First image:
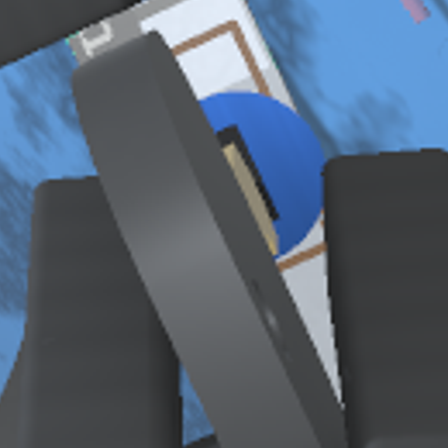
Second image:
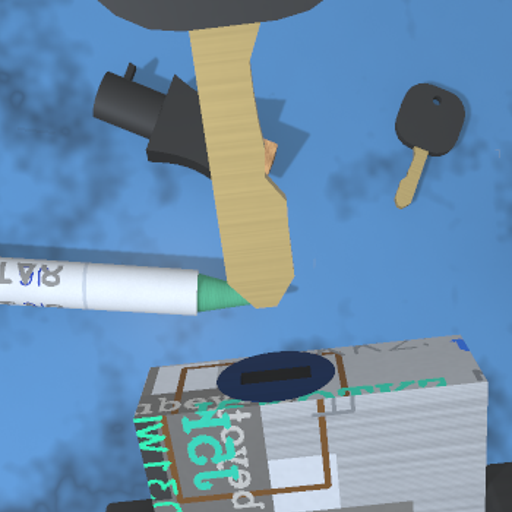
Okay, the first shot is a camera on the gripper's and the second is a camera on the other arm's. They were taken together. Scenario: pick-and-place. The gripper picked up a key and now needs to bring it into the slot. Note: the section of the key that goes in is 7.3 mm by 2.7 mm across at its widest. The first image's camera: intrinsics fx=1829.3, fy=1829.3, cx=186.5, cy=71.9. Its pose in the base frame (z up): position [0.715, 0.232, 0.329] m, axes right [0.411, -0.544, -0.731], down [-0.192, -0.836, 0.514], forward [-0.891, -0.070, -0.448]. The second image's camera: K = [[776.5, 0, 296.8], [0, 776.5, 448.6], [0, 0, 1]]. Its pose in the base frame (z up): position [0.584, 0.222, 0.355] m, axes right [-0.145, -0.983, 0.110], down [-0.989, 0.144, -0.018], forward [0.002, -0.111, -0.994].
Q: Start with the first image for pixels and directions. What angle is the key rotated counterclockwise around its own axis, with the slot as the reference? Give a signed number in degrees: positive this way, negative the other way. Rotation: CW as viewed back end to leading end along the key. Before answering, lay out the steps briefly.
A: Across its leading end, its midline runs from (220, 202) to (256, 186)
Matched to the slot, that would run from (220, 202) to (256, 186)
So it's rolled about 0°
Answer: 0
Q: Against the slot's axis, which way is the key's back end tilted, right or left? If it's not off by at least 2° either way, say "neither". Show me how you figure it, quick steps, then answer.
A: Leading end at (238, 194)
50 mm back along its center line: (232, 347)
If it were straight, that would be at (243, 346)
The difference has a component of 10.4 px left
At about 23.27 px/mm, that's 10.4 / 23.27 = 0.4 mm
Its back end leans asin(0.4 / 50) = 0° that way
Answer: neither
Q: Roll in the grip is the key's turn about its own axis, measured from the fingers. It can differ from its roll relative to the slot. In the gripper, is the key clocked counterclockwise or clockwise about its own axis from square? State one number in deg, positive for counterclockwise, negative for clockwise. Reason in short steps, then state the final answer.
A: Across its leading end, its midline runs from (220, 202) to (256, 186)
Square in the fingers, that would run from (219, 195) to (257, 192)
So it's rolled about 20° counterclockwise
Answer: 20
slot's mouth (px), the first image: (238, 179)
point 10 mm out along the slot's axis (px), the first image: (238, 197)
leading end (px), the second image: (266, 303)
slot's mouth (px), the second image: (275, 375)
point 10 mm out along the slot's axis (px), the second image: (264, 289)
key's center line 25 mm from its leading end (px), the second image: (232, 39)
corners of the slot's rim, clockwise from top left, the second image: (241, 372), (310, 365), (311, 377), (240, 385)
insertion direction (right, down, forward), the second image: [0.10, 0.86, 0.50]
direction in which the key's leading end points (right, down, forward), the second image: [0.10, 0.86, 0.50]
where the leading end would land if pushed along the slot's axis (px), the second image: (275, 375)
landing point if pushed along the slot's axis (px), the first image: (238, 179)
